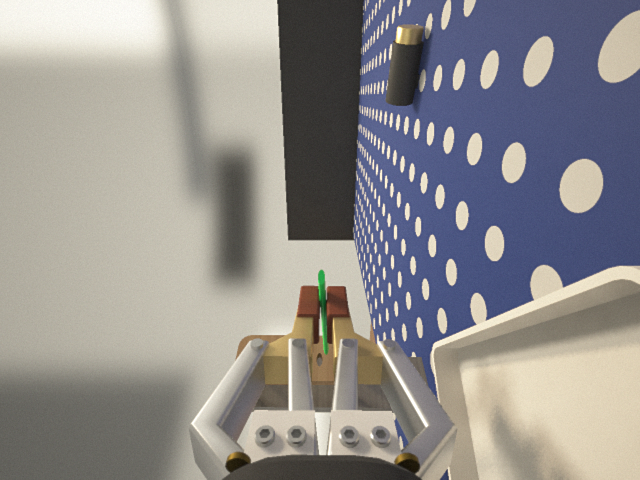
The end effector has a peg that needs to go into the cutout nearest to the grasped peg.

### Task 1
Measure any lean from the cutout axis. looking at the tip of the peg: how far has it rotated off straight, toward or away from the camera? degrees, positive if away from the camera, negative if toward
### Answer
+4°
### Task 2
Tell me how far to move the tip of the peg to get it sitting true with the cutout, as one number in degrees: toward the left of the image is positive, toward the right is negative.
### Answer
2°
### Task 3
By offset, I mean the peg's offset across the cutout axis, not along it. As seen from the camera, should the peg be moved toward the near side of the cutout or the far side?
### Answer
near
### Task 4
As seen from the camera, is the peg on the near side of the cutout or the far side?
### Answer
far
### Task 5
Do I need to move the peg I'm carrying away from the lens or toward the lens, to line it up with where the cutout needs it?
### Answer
I need to move it toward the lens.
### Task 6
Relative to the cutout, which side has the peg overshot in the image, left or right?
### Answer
Right
